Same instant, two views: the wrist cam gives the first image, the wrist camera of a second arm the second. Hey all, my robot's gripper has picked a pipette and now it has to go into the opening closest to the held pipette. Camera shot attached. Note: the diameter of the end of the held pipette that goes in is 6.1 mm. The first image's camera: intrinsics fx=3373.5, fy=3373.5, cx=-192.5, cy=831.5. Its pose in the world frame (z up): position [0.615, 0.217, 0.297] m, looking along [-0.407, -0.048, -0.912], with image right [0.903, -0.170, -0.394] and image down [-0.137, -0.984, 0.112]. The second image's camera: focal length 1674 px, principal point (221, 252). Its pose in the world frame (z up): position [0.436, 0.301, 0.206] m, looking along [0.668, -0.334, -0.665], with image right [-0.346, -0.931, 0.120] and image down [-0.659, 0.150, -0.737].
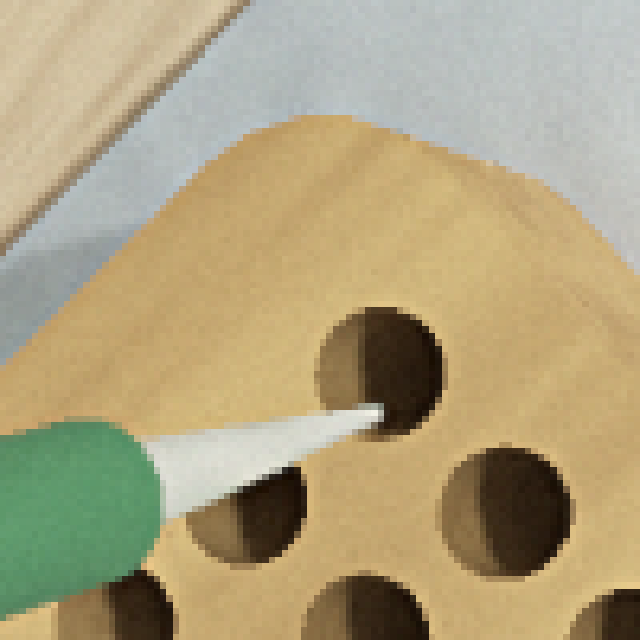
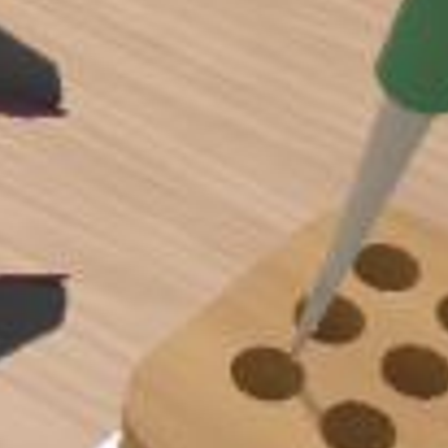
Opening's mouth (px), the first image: (379, 373)
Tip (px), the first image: (373, 414)
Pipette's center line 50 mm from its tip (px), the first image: (59, 510)
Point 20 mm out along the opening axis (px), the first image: (306, 370)
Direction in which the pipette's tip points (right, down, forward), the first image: [0.50, -0.21, 0.84]
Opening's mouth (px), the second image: (267, 373)
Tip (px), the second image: (293, 358)
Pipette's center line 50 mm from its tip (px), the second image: (433, 52)
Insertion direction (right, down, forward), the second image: [-0.12, 0.74, 0.66]
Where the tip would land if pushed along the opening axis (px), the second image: (290, 371)
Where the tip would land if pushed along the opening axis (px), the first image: (381, 414)

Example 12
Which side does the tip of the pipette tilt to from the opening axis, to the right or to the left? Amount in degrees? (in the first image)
Right, 7°

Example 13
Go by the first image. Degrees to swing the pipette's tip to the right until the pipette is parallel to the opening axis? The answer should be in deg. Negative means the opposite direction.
-7

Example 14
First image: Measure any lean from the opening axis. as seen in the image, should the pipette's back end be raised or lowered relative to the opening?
it should be raised.

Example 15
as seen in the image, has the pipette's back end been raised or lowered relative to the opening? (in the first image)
it's been lowered.

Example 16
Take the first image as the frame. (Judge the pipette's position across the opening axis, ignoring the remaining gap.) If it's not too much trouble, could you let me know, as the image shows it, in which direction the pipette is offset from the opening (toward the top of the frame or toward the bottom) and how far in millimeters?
Toward the bottom of the frame, 3 mm
